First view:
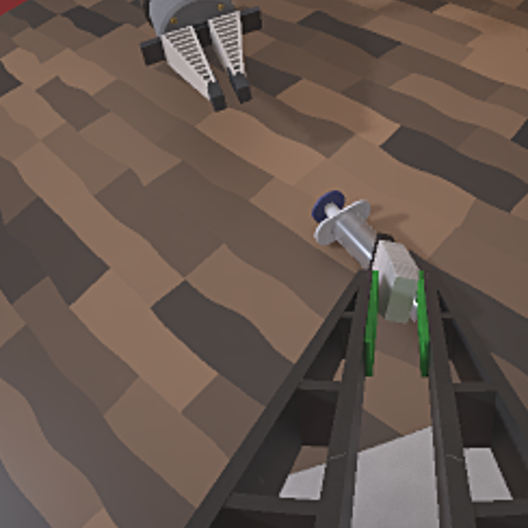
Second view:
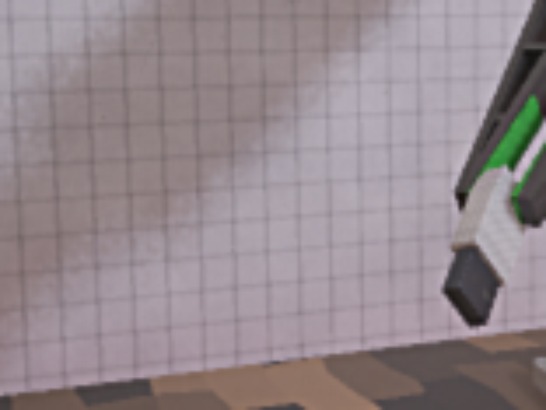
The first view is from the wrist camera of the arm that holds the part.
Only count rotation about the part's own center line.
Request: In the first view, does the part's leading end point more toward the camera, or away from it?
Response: Away
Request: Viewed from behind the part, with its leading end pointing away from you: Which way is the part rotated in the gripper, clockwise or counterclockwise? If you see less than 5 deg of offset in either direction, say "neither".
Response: Clockwise
